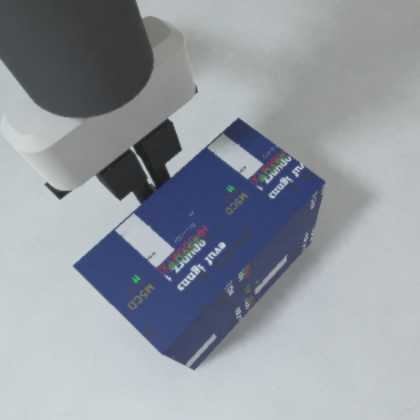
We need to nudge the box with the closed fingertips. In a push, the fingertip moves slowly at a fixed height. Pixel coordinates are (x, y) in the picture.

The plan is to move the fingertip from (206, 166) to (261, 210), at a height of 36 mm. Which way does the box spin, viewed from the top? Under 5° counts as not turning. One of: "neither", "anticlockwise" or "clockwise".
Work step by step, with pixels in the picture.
In the picture, it goes mostly right.
The center of mass is at (215, 252). Projected to the push's height, it's at (217, 257).
The push's line passes above the center of mass.
Pushing right, above the center of mass, turns it clockwise.
Answer: clockwise
